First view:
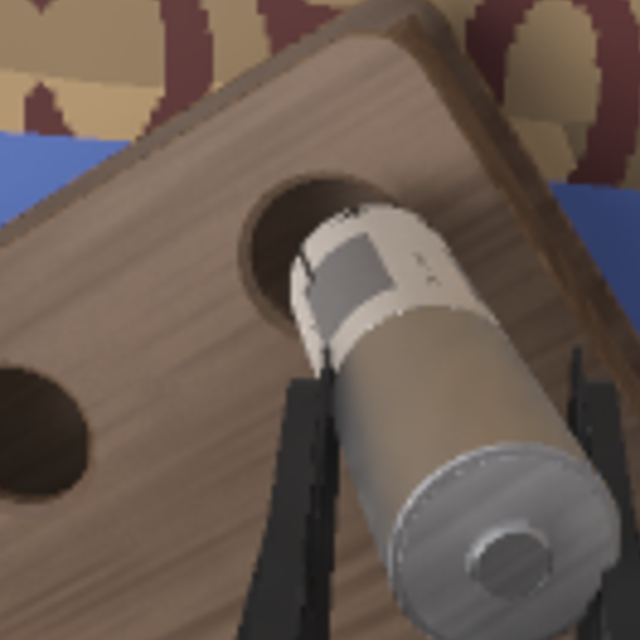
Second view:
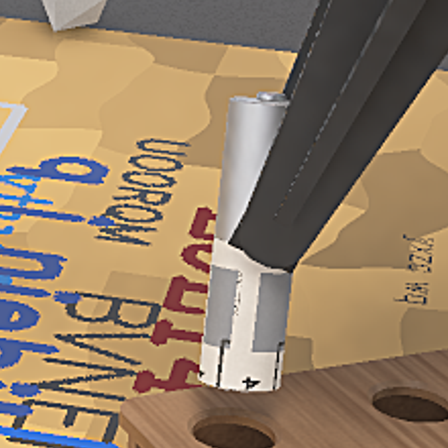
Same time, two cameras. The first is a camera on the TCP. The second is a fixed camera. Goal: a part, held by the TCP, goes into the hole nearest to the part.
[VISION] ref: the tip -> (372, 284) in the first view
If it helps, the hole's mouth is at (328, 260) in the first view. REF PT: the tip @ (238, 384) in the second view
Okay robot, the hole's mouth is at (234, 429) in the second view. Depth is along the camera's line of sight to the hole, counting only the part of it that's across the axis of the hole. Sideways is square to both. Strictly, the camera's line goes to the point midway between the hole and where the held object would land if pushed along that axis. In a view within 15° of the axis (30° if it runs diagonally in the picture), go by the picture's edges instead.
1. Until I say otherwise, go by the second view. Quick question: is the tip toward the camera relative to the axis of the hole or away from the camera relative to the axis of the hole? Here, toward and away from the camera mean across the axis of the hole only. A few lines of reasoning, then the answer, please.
The second view: tip at (238, 384), hole at (234, 429)
The first view: tip at (372, 284), hole at (328, 260)
Let g be the gap along the axis, d the offset away from the second view's camera, and s the offset to the right in the second view
s ≈ -0.3 mm
In the second view it looks 8.0 mm out along the axis: 0.88 g + 0.47 d = 8.0
In the first view it looks 4.2 mm across the axis (right is positive): 0.91 d + 0.42 s = 4.2
Solving: g = 6.6 mm, d = 4.8 mm
Answer: Away
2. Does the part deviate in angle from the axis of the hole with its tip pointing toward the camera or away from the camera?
Toward
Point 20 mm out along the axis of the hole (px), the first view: (289, 343)
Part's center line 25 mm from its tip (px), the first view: (427, 395)
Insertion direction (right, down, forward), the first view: [0.09, -0.39, 0.92]
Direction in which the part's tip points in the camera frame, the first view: [-0.20, -0.38, 0.90]
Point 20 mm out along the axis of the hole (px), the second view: (247, 328)
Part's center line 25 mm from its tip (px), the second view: (254, 244)
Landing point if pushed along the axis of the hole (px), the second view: (234, 417)
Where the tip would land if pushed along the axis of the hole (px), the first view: (381, 259)
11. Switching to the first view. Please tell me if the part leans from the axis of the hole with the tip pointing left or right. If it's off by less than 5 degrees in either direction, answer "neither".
Left
